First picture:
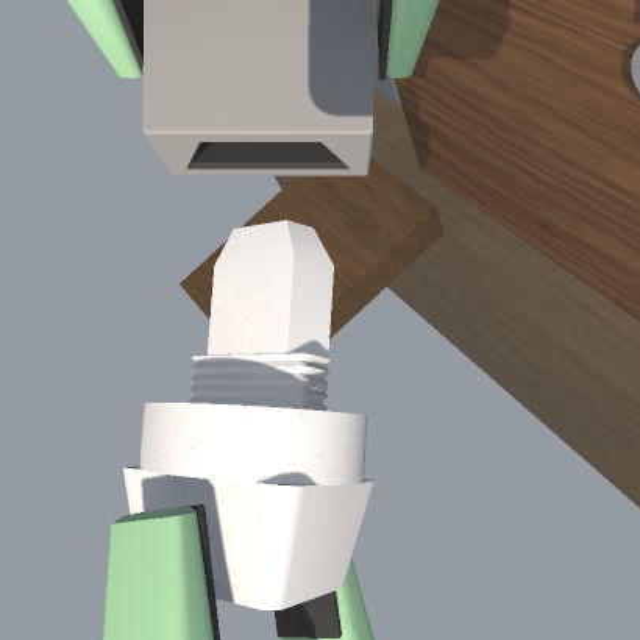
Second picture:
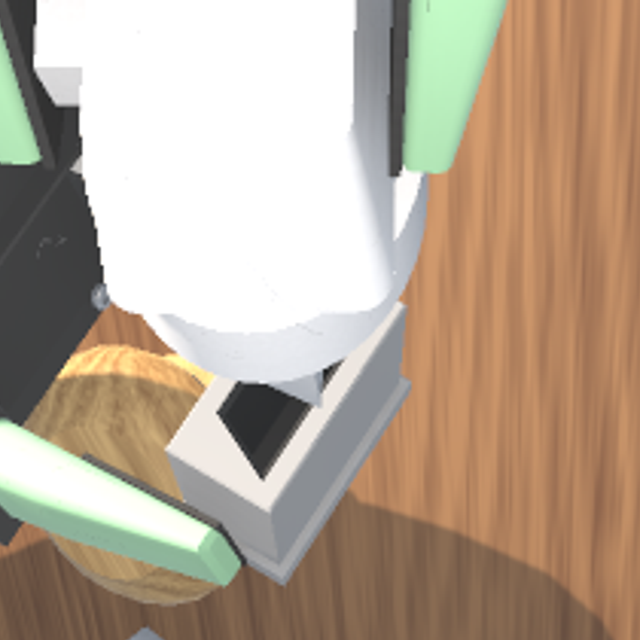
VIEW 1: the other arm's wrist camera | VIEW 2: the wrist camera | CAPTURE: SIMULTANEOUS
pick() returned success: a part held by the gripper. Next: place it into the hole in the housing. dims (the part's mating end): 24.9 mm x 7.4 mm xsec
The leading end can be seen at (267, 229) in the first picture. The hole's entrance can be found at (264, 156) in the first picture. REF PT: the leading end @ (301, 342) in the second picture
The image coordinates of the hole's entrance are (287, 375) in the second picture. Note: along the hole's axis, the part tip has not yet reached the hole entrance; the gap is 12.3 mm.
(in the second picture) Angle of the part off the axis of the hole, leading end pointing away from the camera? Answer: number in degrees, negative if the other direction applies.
+1
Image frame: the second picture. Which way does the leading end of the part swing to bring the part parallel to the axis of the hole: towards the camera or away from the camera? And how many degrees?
towards, 1 deg
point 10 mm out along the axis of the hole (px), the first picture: (264, 211)
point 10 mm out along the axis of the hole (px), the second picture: (283, 341)
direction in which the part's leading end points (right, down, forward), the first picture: [0.06, -1.00, 0.08]
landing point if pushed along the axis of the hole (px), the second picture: (304, 384)
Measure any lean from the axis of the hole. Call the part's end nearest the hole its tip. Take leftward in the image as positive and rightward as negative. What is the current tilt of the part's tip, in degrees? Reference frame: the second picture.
-4°
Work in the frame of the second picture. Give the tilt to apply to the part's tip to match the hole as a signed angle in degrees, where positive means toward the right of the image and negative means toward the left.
-4°
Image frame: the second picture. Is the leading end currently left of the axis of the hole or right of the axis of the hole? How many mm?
right, 2 mm
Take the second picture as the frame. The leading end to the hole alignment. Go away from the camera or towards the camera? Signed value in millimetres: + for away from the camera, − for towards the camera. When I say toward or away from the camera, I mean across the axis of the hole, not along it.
+2
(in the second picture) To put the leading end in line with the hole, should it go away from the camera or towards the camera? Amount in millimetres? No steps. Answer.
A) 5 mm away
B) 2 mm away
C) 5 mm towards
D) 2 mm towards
B
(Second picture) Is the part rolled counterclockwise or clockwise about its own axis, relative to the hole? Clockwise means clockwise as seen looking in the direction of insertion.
counterclockwise
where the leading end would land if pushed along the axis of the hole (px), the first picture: (268, 163)
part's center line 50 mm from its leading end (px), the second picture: (244, 91)
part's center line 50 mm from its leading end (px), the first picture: (248, 504)
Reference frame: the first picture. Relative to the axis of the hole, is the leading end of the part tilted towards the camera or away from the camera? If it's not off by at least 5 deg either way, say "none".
none
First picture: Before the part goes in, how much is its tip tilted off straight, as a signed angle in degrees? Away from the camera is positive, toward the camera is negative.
+2°
